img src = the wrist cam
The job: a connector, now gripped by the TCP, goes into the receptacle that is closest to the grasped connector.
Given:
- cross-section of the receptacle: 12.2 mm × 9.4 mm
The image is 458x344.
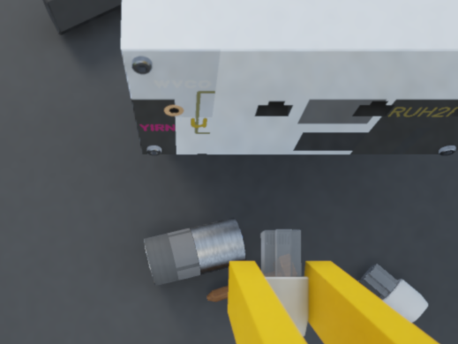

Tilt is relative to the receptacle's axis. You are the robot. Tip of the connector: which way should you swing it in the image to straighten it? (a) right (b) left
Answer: b
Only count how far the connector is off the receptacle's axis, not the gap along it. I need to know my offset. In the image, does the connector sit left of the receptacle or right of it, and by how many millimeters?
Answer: Right of it, 1 mm
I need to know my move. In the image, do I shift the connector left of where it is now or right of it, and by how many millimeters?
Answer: Left of it, 1 mm
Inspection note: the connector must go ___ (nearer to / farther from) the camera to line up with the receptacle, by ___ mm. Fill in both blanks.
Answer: Farther from, 5 mm
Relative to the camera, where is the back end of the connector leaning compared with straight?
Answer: Away from the camera
